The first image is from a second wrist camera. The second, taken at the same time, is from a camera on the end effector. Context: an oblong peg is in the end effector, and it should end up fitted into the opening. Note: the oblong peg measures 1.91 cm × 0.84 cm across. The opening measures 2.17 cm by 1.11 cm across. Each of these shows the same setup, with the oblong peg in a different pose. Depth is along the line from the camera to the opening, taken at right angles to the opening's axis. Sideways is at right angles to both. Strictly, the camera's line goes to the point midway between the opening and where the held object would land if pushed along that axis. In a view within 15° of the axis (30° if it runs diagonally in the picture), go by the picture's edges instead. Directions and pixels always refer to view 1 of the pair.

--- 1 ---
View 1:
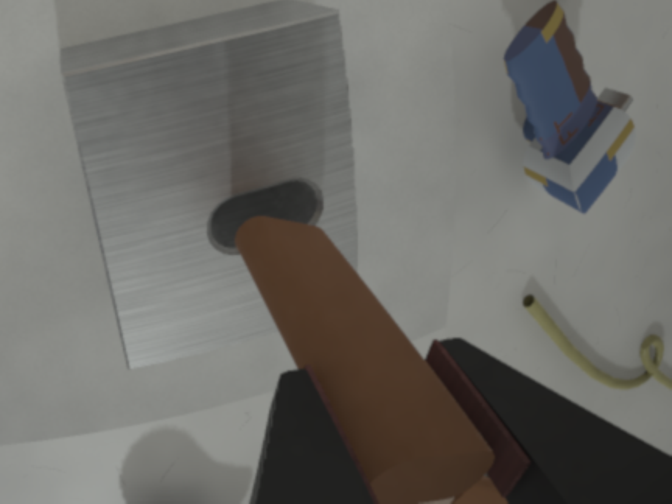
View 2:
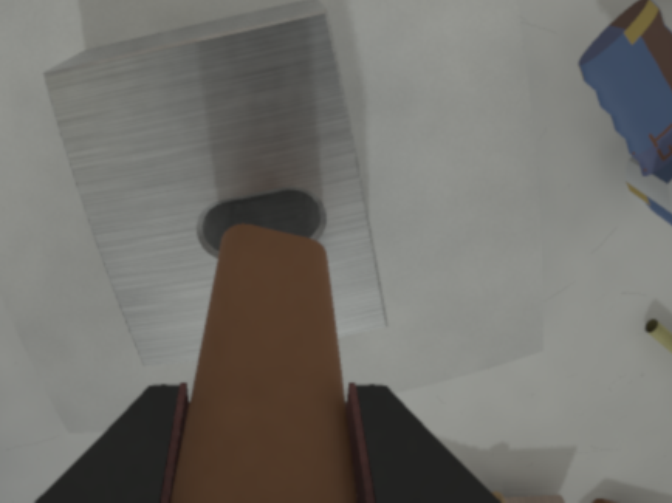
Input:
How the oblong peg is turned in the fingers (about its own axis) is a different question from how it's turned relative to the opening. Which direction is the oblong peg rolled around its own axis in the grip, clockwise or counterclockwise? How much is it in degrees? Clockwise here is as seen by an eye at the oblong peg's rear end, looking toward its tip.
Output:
Clockwise, 15°
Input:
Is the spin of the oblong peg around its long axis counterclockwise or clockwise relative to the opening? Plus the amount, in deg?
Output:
Clockwise, 27°
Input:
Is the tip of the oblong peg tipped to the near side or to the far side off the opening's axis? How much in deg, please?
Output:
Near side, 1°
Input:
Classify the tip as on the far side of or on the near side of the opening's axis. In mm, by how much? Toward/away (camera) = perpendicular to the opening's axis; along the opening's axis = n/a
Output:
Far side, 4.2 mm

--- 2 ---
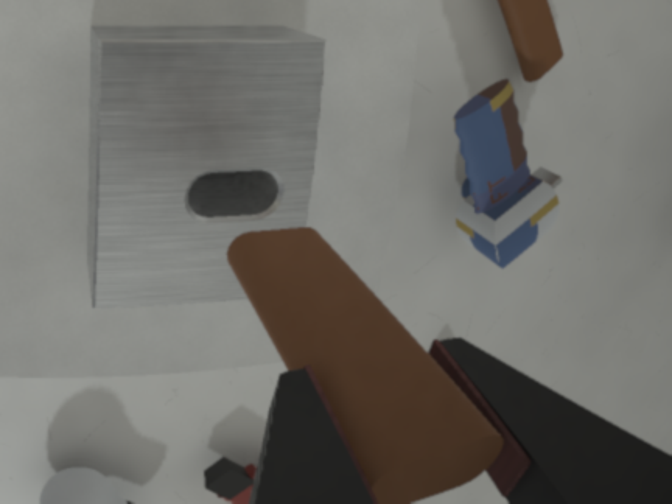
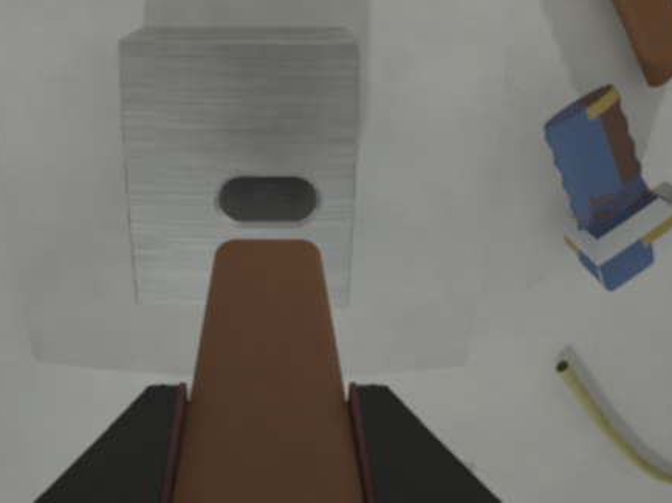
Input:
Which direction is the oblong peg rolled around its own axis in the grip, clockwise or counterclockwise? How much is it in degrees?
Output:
0°
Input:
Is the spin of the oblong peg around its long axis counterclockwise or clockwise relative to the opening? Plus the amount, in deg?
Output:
0°
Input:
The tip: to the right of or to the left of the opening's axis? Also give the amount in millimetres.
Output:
0.0 mm
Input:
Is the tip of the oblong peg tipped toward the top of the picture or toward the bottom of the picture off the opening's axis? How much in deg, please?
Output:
0°
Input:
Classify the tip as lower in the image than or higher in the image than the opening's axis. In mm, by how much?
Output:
0.0 mm

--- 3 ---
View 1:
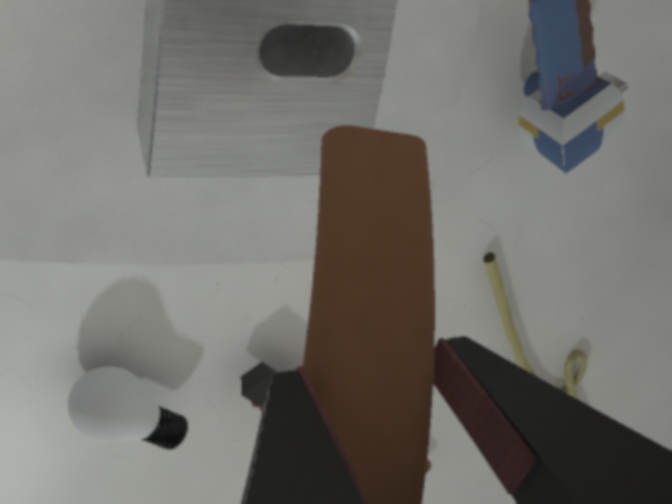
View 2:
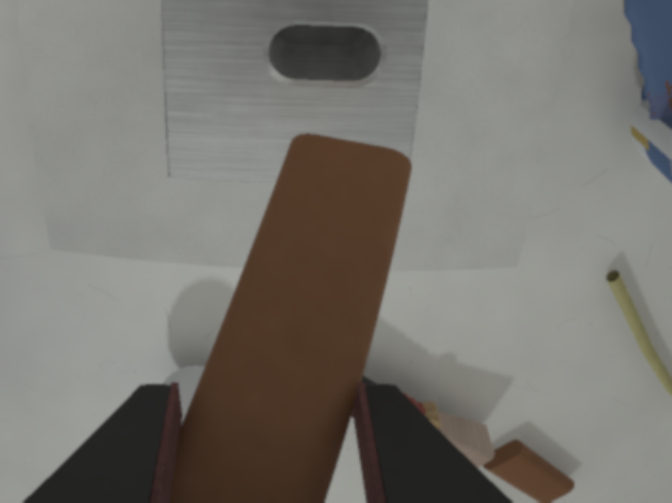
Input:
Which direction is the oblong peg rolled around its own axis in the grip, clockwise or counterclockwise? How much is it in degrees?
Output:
Counterclockwise, 5°
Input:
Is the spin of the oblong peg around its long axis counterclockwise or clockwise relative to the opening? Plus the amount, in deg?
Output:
Counterclockwise, 1°
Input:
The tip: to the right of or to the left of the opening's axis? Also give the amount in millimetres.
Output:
Right, 2.9 mm
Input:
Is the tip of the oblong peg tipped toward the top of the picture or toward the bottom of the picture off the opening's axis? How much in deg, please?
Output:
Up, 27°
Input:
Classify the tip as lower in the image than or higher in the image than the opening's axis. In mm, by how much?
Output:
Lower, 7.4 mm

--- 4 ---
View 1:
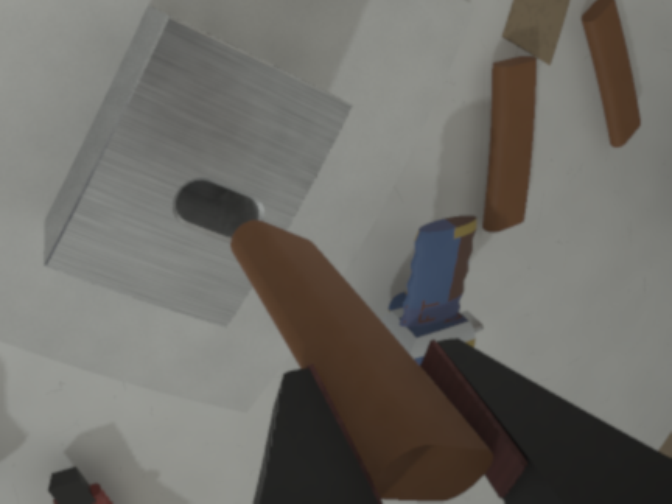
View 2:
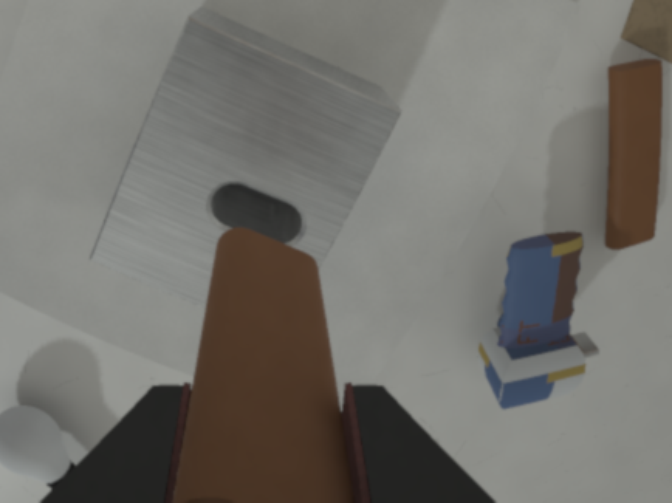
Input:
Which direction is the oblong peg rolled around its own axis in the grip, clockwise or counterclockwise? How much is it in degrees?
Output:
Clockwise, 25°
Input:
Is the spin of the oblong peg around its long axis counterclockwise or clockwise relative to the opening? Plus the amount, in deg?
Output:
Clockwise, 1°
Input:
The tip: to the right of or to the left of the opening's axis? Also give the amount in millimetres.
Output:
Right, 2.5 mm
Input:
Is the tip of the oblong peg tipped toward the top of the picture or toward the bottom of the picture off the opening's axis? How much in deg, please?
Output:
0°
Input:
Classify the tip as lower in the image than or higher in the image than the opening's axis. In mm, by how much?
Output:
Higher, 4.9 mm

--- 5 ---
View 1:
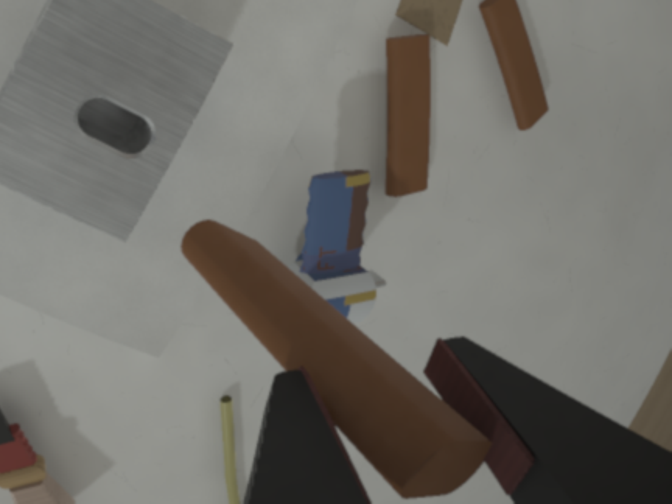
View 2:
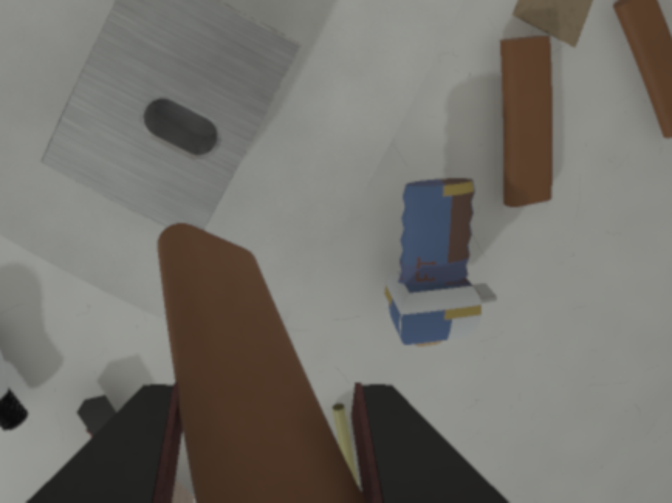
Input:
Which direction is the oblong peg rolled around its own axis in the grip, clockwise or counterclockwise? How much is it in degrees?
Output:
Clockwise, 32°
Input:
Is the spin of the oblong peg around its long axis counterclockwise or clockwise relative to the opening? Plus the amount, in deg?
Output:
Clockwise, 3°
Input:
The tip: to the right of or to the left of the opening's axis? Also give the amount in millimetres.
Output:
Right, 11.0 mm
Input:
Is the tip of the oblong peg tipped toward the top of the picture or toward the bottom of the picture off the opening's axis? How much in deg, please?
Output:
Up, 6°
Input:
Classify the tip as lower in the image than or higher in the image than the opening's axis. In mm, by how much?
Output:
Lower, 10.1 mm
